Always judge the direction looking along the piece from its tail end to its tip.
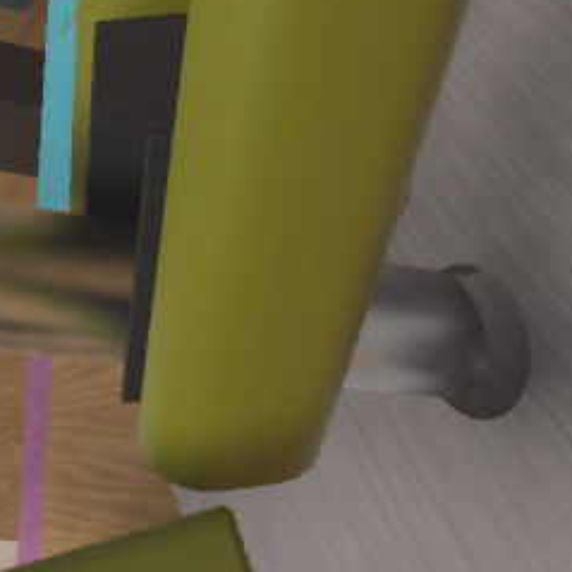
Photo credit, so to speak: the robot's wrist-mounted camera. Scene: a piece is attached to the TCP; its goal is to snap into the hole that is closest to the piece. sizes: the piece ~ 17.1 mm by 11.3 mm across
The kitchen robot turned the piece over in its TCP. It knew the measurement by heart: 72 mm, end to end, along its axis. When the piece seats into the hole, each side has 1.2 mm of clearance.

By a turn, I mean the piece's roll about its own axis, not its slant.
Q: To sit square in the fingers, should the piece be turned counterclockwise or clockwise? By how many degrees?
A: 0°
